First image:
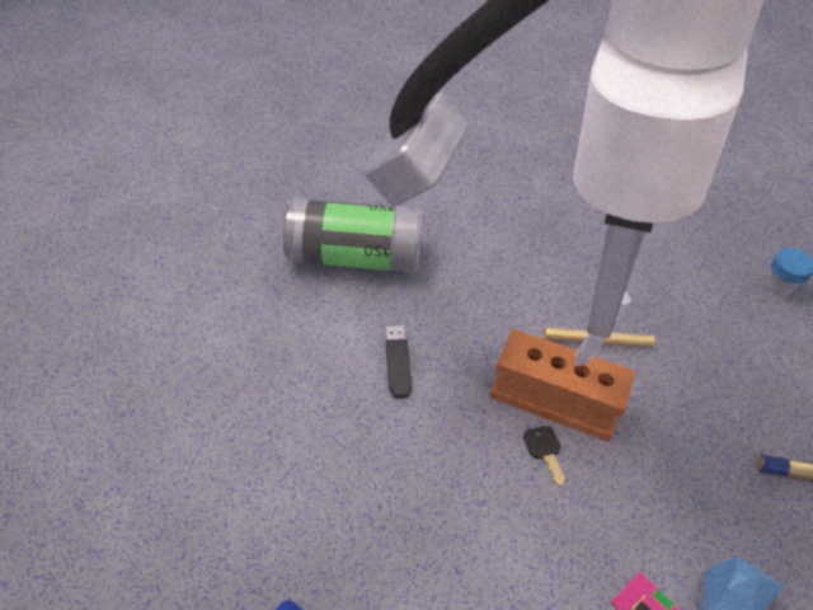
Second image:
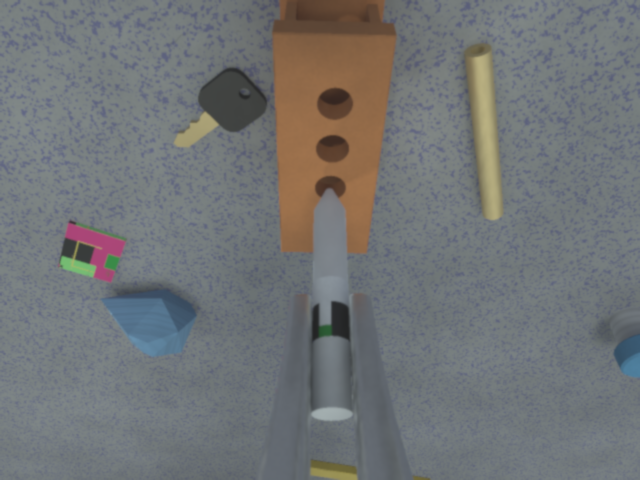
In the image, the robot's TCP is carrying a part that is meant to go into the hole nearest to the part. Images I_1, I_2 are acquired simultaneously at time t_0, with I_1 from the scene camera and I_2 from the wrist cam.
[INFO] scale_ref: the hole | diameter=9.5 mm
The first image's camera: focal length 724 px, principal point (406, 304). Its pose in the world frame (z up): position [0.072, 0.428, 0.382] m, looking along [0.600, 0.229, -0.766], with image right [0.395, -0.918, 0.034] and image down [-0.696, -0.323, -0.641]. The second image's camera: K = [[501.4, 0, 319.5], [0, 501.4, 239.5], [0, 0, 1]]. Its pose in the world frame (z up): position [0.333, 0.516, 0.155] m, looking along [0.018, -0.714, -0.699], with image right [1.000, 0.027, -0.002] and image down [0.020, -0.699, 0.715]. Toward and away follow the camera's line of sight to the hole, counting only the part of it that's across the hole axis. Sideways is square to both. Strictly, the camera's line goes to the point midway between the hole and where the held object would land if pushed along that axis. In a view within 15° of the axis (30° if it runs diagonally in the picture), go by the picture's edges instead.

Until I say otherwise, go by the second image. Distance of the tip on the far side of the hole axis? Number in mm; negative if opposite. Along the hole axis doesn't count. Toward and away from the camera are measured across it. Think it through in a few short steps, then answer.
The second image: tip at (329, 191), hole at (330, 188)
The first image: tip at (578, 364), hole at (581, 371)
Let g be the gap along the axis, d the offset away from the second image's camera, and s the offset to the right in the second image
s ≈ -0.3 mm
In the second image it looks 0.9 mm out along the axis: 0.64 g + 0.77 d = 0.9
In the first image it looks -3.2 mm across the axis (right is positive): 1.0 d - 0.09 s = -3.2
Solving: g = 5.3 mm, d = -3.2 mm
Final answer: -3.2
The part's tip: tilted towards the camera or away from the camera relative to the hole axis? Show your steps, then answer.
Tip at (329, 191)
50 mm back along its center line: (331, 350)
If it were straight, that would be at (332, 336)
The difference has a component of 16.2 px away from the camera
At about 2.42 px/mm, that's 16.2 / 2.42 = 6.7 mm
Its back end leans asin(6.7 / 50) = 8° that way, so its tip points towards the camera
Final answer: towards
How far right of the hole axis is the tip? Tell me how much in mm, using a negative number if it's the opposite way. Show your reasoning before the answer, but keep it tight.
Tip at (329, 191), hole at (330, 188)
Gap along the axis ≈ 5.3 mm
Pushed straight in, it lands at (329, 179)
Its miss has a component of 1.0 px left
Scale that way ≈ 3.31 px/mm
Offset = 1.0 / 3.31 = 0.3 mm
Final answer: -0.3
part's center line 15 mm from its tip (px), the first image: (587, 350)
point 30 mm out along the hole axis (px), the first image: (593, 340)
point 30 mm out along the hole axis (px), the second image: (331, 261)
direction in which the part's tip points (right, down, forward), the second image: [0.00, -0.80, 0.60]
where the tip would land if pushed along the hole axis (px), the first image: (576, 369)
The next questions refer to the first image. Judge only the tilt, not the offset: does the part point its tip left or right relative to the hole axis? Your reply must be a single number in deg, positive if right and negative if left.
-8
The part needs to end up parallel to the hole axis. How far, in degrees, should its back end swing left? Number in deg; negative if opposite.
8
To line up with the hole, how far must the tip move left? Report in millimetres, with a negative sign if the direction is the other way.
-3.2
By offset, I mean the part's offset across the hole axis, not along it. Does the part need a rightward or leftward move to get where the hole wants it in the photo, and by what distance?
Rightward, 3.2 mm
